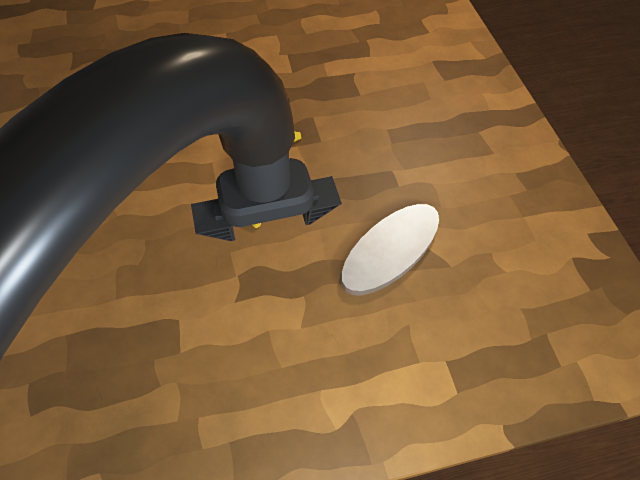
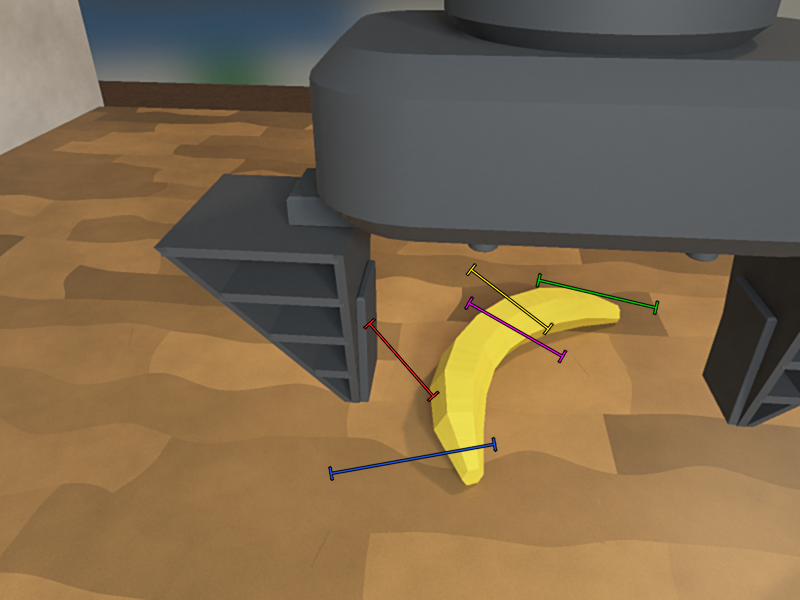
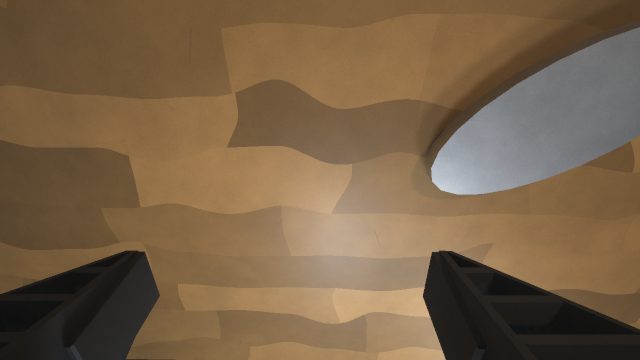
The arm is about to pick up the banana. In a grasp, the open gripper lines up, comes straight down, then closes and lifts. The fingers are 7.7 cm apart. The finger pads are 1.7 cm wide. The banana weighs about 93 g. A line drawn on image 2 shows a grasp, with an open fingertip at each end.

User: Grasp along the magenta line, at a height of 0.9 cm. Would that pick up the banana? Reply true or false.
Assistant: true
